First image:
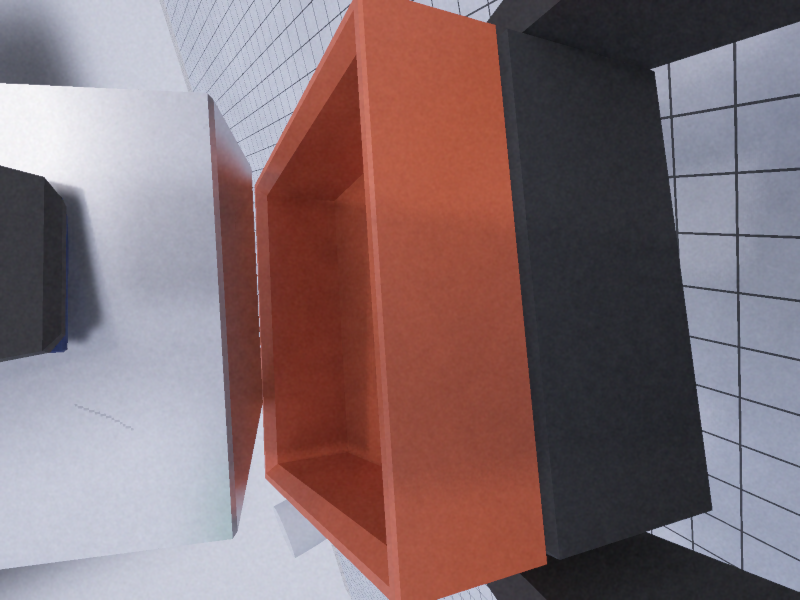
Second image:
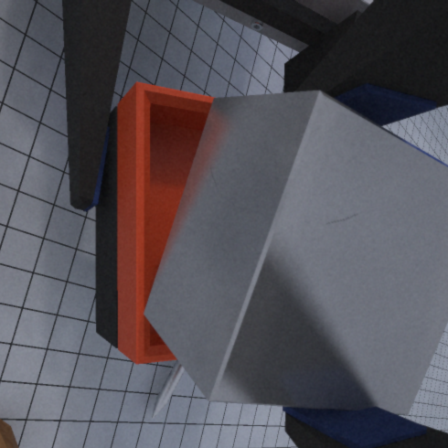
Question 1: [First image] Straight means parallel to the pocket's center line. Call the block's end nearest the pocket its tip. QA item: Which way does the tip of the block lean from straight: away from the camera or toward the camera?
The tip leans 14° toward the camera.

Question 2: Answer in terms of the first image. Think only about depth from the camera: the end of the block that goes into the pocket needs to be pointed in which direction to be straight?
Away from the camera

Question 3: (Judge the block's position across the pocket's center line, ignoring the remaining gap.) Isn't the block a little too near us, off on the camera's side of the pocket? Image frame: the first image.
No

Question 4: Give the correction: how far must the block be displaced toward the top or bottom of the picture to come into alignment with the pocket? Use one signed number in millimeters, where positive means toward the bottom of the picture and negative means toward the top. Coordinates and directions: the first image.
+1.6 mm

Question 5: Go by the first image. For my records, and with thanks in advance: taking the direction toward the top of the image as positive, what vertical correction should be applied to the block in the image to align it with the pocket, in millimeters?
-1.6 mm
